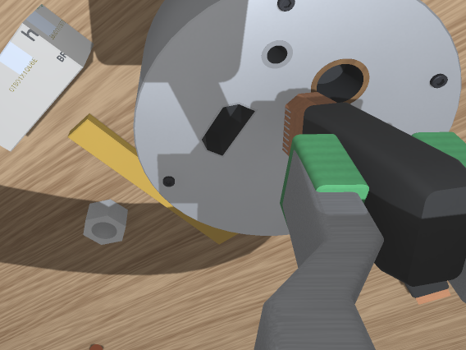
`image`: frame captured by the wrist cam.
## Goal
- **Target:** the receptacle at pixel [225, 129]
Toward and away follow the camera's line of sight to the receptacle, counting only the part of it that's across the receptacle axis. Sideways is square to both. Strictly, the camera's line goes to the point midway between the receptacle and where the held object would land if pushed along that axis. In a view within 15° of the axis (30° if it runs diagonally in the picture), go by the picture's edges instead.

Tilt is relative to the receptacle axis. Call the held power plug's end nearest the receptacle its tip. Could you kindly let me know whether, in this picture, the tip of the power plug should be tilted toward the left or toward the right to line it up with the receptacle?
The tip should be tilted toward the right.
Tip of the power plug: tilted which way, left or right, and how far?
14° to the left
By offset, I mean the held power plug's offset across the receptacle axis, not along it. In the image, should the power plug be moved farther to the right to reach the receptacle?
No
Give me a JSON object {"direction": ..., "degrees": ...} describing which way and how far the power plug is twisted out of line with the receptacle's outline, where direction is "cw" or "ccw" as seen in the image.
{"direction": "ccw", "degrees": 27}
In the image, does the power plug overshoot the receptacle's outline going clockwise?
No.
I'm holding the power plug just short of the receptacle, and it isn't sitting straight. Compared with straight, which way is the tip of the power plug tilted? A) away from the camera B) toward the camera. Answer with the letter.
A
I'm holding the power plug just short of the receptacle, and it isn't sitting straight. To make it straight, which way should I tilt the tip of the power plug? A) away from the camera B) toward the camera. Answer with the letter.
B
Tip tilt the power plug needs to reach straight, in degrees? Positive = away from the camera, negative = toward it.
-9°
